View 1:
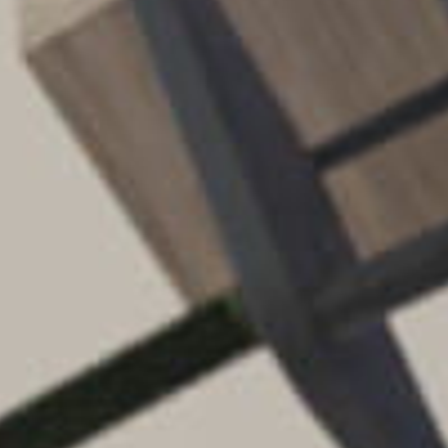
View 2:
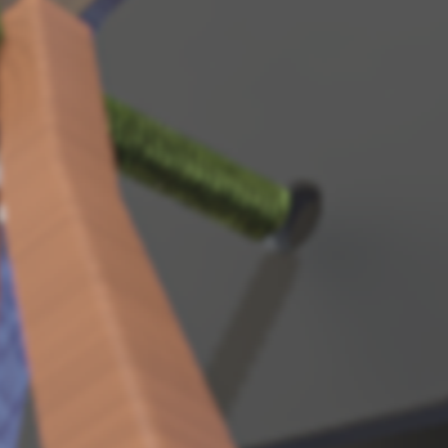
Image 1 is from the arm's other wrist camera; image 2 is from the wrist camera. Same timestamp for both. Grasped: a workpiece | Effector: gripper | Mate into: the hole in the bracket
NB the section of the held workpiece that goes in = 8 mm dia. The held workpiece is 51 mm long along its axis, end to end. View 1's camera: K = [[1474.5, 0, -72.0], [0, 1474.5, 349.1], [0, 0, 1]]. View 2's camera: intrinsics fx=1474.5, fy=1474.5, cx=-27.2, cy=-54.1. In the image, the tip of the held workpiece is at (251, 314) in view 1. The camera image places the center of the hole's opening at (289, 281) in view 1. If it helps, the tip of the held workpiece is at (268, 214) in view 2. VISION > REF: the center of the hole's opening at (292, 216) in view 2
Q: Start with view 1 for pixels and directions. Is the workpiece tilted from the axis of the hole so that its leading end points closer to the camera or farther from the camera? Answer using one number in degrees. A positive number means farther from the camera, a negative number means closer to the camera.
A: -2.0

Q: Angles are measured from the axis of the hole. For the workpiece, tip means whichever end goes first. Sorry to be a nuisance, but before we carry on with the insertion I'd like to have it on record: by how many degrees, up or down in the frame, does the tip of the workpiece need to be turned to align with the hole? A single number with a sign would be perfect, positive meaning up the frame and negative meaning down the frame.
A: -2.7°

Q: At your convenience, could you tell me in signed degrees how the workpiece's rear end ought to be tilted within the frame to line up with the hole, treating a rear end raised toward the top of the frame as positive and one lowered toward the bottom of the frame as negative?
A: +2.7°
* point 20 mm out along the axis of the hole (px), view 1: (120, 364)
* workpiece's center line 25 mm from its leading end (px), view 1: (50, 424)
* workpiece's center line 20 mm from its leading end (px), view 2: (138, 147)
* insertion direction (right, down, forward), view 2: [0.79, 0.49, 0.36]
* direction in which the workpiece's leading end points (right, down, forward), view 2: [0.83, 0.45, 0.33]
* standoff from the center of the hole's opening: 4.9 mm
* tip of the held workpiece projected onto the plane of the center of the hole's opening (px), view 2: (296, 230)
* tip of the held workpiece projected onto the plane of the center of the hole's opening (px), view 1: (294, 293)
